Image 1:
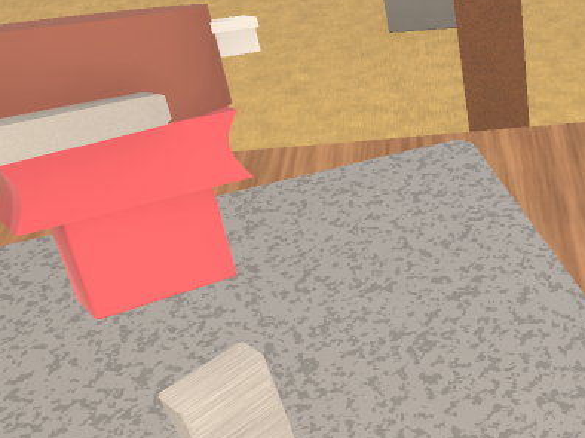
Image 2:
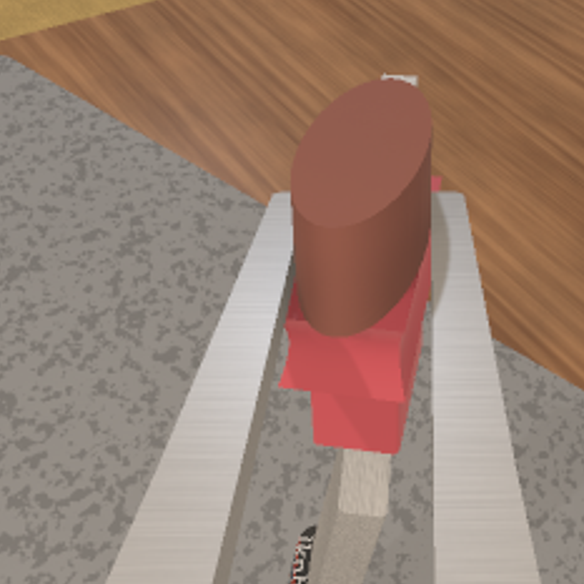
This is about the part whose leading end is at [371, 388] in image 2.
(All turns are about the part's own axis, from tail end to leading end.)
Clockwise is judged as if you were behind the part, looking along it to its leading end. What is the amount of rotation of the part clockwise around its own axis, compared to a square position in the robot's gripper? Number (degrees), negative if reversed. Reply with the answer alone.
+9
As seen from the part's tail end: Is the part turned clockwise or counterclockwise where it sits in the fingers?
clockwise
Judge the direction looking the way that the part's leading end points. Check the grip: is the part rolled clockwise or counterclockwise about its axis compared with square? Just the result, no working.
clockwise
